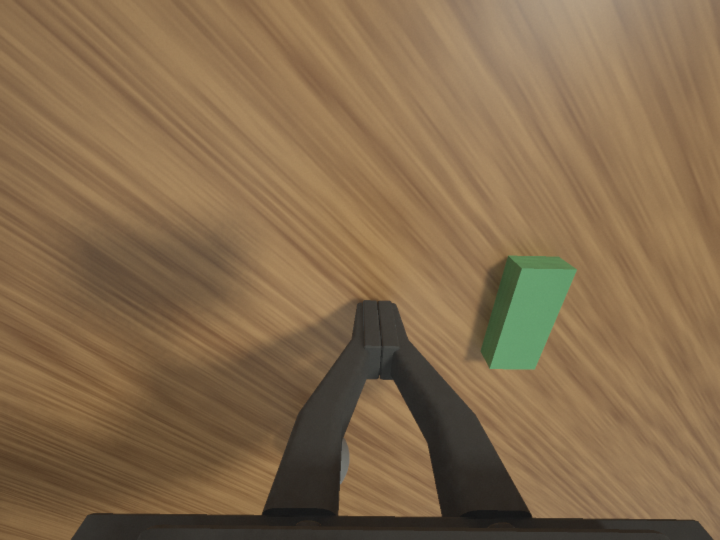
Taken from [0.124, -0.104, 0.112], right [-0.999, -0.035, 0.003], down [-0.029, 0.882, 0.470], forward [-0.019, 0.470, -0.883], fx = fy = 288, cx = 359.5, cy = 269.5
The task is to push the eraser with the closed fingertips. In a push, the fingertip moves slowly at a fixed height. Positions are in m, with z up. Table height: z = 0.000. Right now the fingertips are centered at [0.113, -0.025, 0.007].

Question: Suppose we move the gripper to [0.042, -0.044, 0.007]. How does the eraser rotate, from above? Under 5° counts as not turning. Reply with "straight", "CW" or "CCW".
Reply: CW
